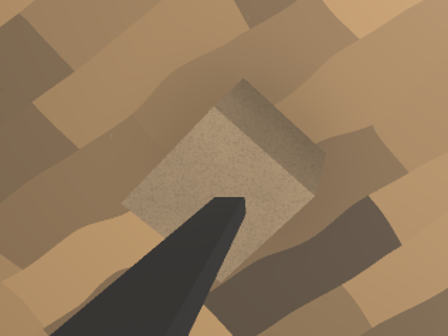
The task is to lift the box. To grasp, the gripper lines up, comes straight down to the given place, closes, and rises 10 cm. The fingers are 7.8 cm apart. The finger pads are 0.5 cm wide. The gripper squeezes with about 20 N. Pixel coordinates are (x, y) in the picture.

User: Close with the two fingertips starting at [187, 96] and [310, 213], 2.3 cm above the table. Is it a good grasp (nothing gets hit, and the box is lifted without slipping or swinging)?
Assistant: Yes.
